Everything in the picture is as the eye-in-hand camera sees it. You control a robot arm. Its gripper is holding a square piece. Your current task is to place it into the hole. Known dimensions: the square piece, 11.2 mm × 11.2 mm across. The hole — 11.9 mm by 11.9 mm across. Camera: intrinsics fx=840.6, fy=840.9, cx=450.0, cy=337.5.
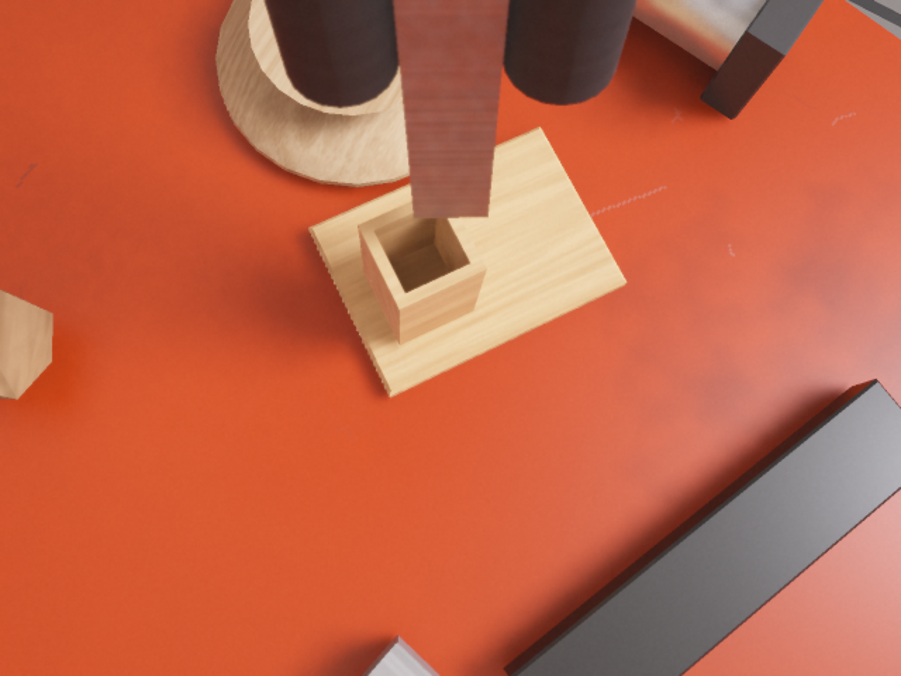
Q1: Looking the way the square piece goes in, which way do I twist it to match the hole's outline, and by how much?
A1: Counterclockwise, 26°

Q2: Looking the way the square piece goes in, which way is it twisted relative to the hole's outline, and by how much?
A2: Clockwise, 26°

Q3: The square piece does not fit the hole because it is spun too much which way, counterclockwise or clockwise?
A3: clockwise

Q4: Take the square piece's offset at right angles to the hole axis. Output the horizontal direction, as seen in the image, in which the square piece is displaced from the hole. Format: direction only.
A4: right

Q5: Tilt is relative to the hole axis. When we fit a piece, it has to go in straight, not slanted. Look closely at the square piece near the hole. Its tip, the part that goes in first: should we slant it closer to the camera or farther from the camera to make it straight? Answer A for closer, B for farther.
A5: B

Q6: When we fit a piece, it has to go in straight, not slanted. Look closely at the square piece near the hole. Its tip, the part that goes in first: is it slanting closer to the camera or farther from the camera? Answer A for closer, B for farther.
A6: A

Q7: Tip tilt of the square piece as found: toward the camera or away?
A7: As found, the tip is tilted 5° toward the camera.

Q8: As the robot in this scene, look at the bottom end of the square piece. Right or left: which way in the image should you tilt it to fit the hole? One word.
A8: left

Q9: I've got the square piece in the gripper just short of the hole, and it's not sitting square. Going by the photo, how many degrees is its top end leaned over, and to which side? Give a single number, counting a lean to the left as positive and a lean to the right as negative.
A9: 4°

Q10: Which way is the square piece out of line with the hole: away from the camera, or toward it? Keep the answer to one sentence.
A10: It is out of line away from the camera.

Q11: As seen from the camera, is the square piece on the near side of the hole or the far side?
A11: far

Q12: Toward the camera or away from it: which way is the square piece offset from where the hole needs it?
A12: Away
